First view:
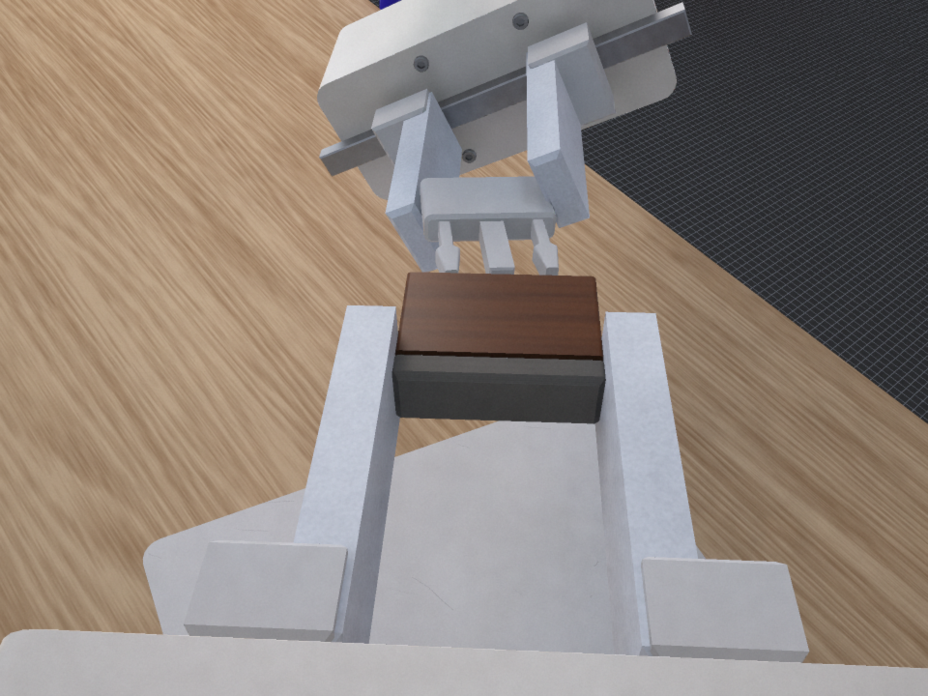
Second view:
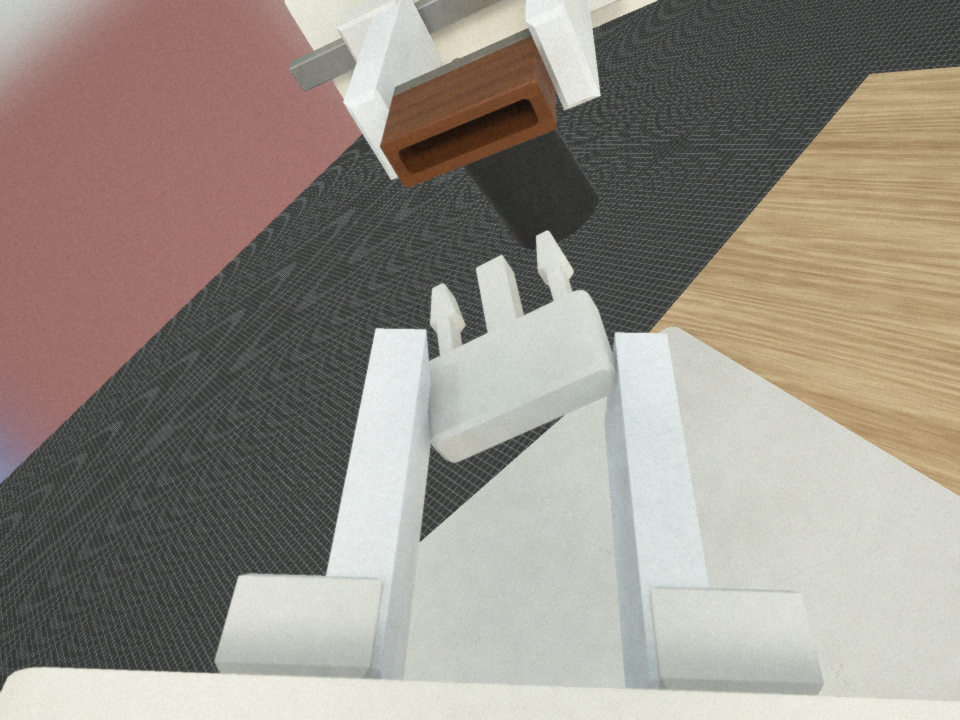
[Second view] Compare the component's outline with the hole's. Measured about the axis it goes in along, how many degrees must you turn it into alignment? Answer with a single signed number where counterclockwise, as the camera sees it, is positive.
-2.9 degrees
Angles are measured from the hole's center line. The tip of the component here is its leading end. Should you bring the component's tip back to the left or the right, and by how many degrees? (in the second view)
The right, 9.2°
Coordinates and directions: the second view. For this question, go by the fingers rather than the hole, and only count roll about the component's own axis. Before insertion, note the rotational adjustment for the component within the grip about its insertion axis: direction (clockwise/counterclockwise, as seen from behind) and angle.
Clockwise, 27.2°
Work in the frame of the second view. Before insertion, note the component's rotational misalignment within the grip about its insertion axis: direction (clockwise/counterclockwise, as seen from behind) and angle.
Counterclockwise, 27.2°
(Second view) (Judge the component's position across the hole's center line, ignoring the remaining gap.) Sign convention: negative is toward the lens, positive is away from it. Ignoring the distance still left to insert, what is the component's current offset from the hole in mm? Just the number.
15
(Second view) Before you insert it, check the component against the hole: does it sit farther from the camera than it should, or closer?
Farther
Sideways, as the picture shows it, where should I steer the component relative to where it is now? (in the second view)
Further left
